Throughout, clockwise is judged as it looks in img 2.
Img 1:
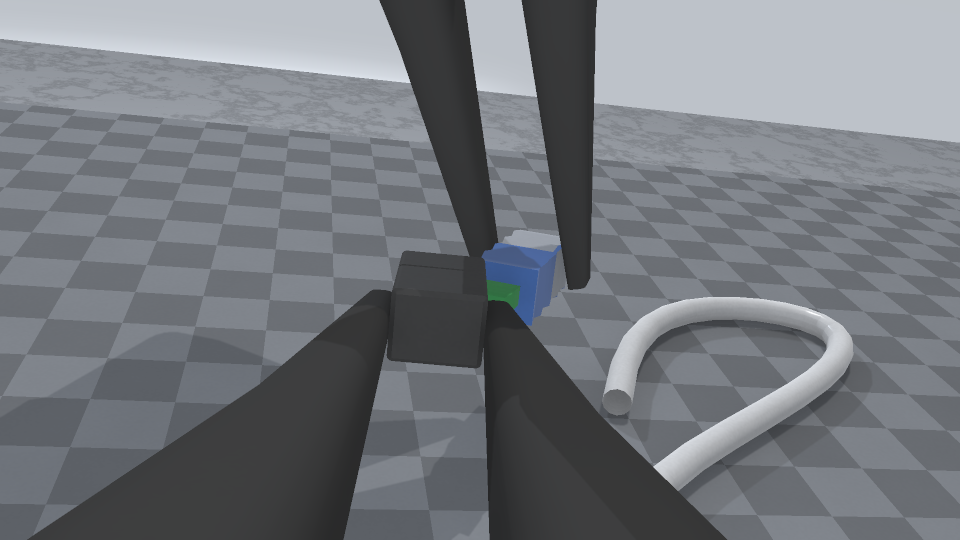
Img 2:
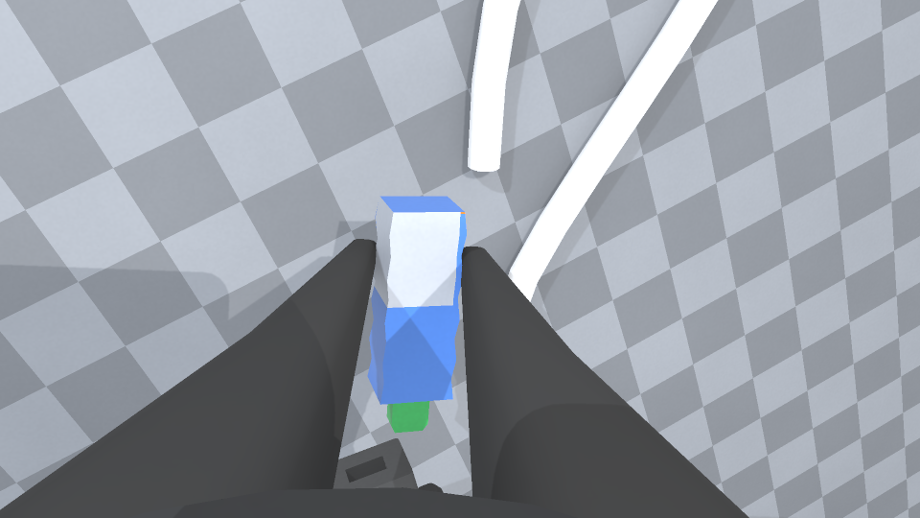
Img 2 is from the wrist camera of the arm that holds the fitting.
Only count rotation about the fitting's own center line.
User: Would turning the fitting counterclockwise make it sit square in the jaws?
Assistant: No
